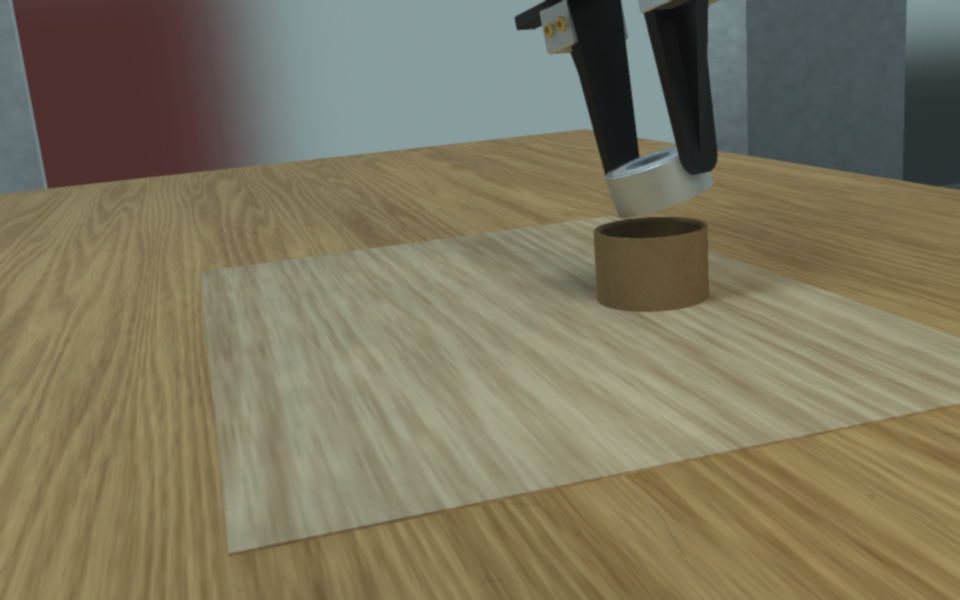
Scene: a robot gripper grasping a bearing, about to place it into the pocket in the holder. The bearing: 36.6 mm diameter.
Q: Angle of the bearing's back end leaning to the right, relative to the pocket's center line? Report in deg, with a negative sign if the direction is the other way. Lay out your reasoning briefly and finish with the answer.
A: Bottom at (665, 198)
10 mm back along its center line: (656, 173)
If it were straight, that would be at (664, 171)
The difference has a component of 8.0 px to the left
At about 2.76 px/mm, that's 8.0 / 2.76 = 2.9 mm
Its back end leans asin(2.9 / 10) = 17° that way, so its bottom points to the right
=> -17
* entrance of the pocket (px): (649, 227)
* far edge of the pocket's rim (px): (649, 218)
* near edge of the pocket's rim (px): (649, 237)
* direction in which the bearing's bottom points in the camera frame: [0.36, 0.91, 0.21]
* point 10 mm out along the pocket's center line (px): (648, 200)
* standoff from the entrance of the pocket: 10.3 mm
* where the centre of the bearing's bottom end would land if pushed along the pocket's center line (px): (666, 226)
